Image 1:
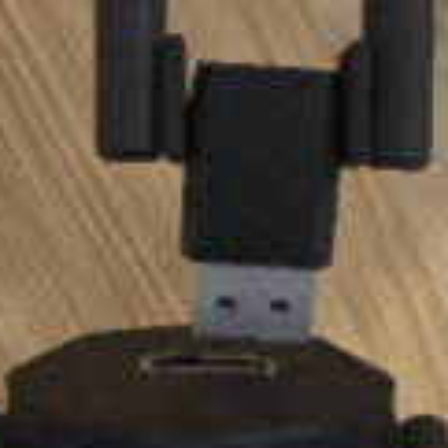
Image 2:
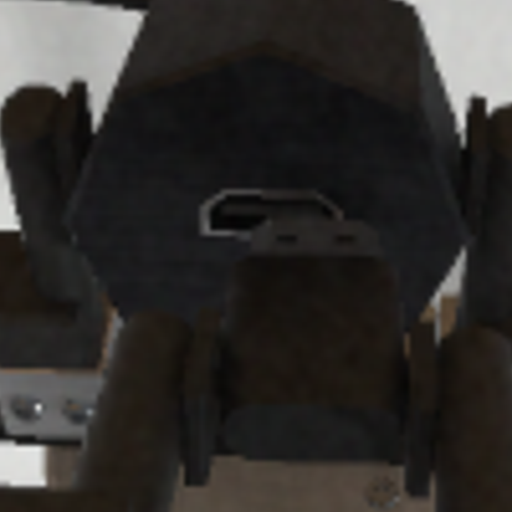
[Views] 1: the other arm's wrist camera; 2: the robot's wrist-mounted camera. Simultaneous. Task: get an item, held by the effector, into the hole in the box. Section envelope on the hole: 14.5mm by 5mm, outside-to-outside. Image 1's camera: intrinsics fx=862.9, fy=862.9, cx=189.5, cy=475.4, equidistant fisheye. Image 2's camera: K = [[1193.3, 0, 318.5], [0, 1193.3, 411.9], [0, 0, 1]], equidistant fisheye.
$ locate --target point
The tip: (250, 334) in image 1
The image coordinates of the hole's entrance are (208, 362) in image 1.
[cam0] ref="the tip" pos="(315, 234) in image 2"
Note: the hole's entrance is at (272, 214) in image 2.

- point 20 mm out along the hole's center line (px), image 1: (210, 198)
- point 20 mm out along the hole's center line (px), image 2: (257, 323)
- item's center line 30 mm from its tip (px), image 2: (313, 420)
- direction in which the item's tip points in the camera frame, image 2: [0.00, -0.68, 0.74]
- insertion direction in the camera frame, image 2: [0.04, -0.67, 0.74]
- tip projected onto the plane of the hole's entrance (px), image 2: (316, 216)
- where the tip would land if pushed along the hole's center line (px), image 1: (249, 363)

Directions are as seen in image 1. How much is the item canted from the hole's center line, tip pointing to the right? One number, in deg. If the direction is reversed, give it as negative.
-2

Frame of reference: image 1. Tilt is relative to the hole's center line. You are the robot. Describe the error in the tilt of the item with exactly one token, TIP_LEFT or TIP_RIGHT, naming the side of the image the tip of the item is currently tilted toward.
TIP_LEFT

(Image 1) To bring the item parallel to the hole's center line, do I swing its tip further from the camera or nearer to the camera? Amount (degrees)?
0°
